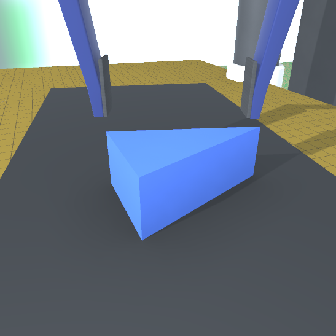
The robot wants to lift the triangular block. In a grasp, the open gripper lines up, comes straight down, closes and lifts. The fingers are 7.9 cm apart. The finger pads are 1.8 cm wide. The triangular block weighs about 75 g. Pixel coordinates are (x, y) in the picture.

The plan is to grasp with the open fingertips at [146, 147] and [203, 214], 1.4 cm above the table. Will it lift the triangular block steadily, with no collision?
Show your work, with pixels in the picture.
Way in: clear.
The fingers overlap it by 2.0 cm from their tips.
Width at the pads: 4.3 cm
Once gripped, the pads press on it about 20° from head-on.
Weight: about 75 g
Center of mass: [173, 169], 0.2 cm horizontally from the middle of where it's gripped
The pads can hold that.
Answer: Yes.
